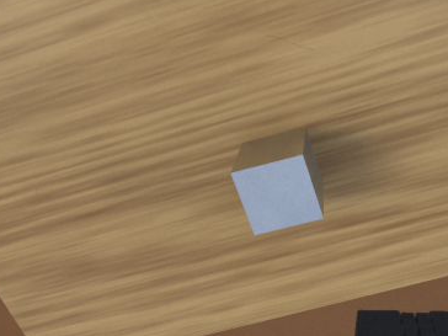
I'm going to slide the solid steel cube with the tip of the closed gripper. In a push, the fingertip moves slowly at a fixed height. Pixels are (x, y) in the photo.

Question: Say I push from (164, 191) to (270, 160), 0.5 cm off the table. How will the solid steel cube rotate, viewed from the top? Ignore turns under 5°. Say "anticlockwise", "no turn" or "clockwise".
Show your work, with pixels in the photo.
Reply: In the photo, it goes mostly right.
The center of mass is at (280, 179). Projected to the push's height, it's at (282, 169).
The push's line passes above the center of mass.
Pushing right, above the center of mass, turns it clockwise.
Answer: clockwise
